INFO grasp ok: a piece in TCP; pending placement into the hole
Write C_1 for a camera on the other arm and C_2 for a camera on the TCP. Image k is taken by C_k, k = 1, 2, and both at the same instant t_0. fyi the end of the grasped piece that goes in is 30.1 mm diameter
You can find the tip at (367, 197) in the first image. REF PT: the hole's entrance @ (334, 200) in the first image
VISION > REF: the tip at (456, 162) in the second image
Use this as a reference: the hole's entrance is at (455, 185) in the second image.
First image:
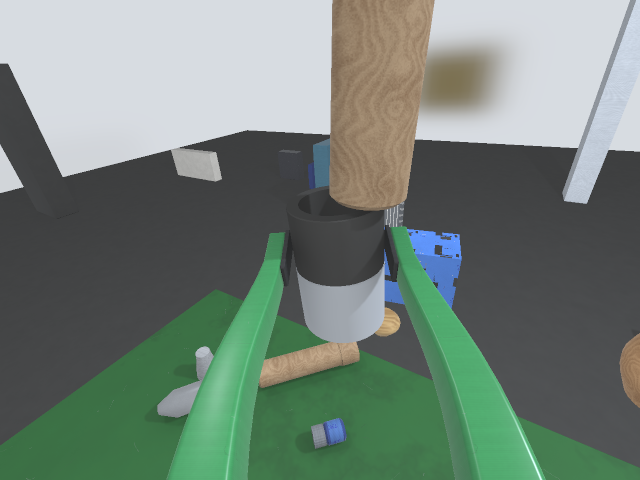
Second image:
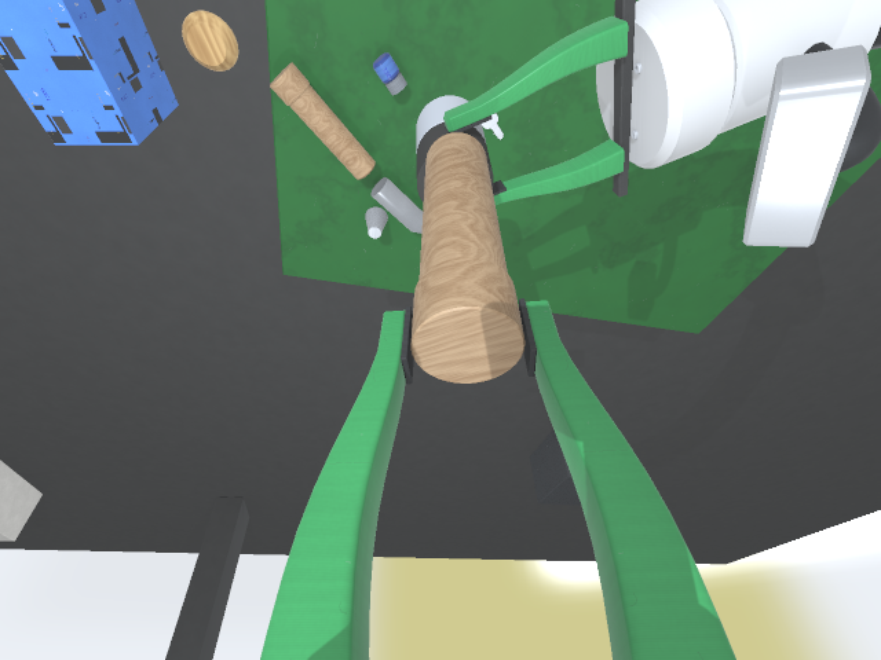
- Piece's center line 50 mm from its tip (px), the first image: (378, 49)
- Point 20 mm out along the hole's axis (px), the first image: (330, 151)
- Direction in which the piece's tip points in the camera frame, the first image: [0.00, 0.88, 0.47]
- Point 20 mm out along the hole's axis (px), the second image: (457, 207)
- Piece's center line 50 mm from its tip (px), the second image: (459, 213)
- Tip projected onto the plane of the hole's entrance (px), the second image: (455, 160)
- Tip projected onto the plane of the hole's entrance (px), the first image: (367, 201)

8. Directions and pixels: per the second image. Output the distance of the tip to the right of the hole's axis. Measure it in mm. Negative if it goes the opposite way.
2

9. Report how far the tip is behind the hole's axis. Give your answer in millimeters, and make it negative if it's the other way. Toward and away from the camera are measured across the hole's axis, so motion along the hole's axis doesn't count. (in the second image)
-14

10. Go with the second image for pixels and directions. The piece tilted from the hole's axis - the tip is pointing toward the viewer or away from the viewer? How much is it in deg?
Away, 6°

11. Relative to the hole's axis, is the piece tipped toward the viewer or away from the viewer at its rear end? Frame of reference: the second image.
Toward

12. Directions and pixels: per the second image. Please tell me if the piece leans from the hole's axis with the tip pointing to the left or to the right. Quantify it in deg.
Right, 2°

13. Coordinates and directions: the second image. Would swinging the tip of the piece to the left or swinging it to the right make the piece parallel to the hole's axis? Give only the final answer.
Left

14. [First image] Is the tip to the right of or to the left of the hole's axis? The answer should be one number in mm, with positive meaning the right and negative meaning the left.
13
